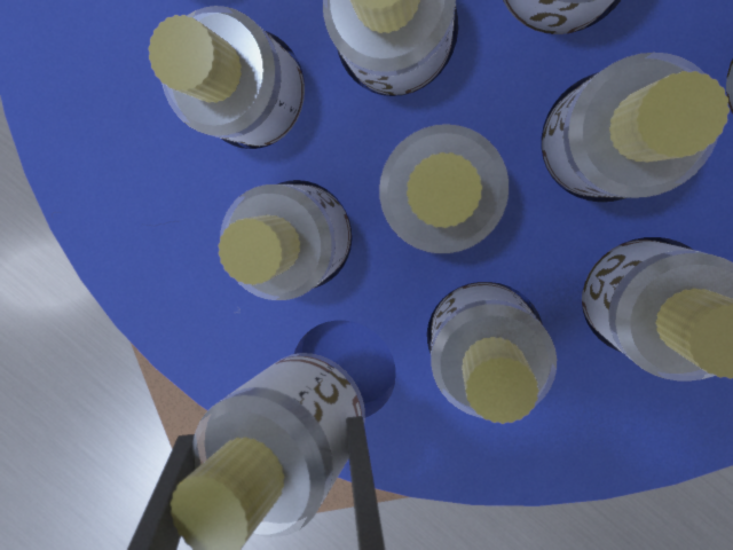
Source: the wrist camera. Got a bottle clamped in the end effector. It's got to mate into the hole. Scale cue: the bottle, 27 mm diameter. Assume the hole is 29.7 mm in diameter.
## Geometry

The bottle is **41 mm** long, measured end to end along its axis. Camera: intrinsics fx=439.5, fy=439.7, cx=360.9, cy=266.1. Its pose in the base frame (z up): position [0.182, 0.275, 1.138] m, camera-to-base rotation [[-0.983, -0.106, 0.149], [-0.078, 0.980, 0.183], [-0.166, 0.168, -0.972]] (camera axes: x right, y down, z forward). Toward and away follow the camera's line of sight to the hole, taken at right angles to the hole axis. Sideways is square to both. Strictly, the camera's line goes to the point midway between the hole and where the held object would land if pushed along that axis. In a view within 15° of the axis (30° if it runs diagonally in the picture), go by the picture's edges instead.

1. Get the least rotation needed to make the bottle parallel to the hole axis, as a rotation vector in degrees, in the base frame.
[-2, -7, 0]
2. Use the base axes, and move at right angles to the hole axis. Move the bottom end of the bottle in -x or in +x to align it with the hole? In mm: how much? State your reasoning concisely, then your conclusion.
Move right ≈ 2.5 mm, along [-0.92, 0.39, 0.00]
Move away from the camera ≈ -2.3 mm, along [0.39, 0.92, 0.00]
x: 2.5 × -0.92 + -2.3 × 0.39 = -3.2 mm
=> -x, 3.2 mm
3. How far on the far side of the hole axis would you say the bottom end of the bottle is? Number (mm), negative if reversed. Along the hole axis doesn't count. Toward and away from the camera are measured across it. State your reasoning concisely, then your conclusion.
Leading end at (313, 405), hole at (342, 371)
Gap along the axis ≈ 18.6 mm
Pushed straight in, it lands at (331, 373)
Its miss has a component of 7.6 px away from the camera
Scale that way ≈ 3.28 px/mm
Offset = 7.6 / 3.28 = 2.3 mm
=> 2.3
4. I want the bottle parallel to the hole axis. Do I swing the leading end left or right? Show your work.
Leading end at (313, 405)
30 mm back along its center line: (247, 476)
If it were straight, that would be at (266, 487)
The difference has a component of 22.3 px left
At about 5.74 px/mm, that's 22.3 / 5.74 = 3.9 mm
Its rear end leans asin(3.9 / 30) = 7° that way, so its leading end points right
=> Left
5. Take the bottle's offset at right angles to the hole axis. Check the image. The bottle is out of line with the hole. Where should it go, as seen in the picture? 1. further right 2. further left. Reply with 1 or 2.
1
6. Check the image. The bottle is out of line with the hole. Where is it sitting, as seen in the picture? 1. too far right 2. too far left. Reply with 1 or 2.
2
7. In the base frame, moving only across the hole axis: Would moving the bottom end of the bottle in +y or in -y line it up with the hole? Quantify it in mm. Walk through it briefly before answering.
Move right ≈ 2.5 mm, along [-0.92, 0.39, 0.00]
Move away from the camera ≈ -2.3 mm, along [0.39, 0.92, 0.00]
y: 2.5 × 0.39 + -2.3 × 0.92 = -1.1 mm
=> -y, 1.1 mm
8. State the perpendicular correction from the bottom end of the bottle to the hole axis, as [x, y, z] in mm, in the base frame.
[-3.2, -1.2, 0.0]
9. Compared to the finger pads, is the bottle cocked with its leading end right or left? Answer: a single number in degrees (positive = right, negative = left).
22
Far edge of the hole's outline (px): (320, 413)
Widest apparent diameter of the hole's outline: 106 px
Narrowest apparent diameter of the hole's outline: 97 px
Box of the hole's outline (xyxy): [292, 320, 395, 420]
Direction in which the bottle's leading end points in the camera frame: [0.28, -0.11, 0.95]
